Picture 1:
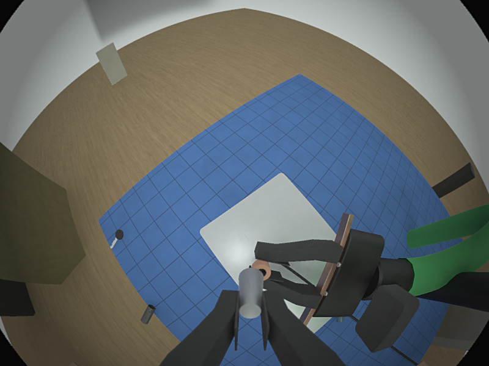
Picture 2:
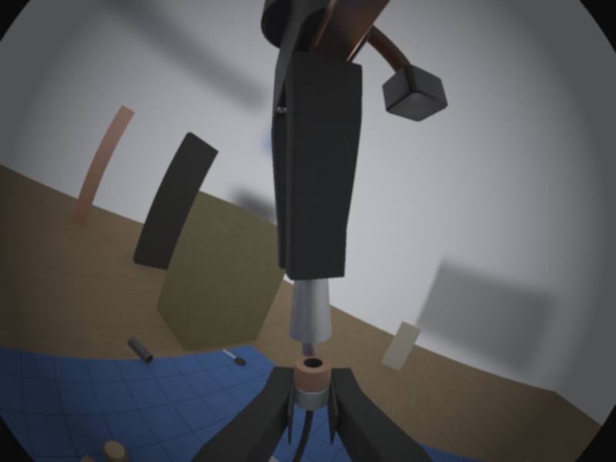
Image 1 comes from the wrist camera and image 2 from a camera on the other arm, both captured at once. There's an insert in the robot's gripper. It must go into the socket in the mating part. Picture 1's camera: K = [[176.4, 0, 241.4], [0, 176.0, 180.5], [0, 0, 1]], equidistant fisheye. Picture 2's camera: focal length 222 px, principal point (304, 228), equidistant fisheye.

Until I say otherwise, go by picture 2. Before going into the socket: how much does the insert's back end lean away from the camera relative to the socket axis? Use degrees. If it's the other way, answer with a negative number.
1

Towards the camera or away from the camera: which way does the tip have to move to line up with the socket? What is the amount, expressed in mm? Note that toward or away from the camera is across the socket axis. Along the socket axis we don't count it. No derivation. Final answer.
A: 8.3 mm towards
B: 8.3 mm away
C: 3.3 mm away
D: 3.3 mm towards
A

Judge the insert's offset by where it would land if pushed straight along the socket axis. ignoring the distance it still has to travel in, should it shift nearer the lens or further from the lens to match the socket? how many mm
nearer the lens, 8.3 mm

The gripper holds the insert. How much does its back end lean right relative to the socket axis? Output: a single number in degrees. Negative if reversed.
-1
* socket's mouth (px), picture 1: (261, 272)
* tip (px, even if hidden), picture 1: (251, 272)
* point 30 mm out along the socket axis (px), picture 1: (264, 292)
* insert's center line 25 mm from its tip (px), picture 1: (250, 288)
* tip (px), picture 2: (309, 353)
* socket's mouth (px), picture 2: (313, 362)
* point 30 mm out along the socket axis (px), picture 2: (316, 300)
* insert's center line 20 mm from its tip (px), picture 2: (310, 314)
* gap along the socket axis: 0.2 mm
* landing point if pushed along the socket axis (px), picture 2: (309, 353)
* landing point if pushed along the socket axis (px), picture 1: (251, 272)
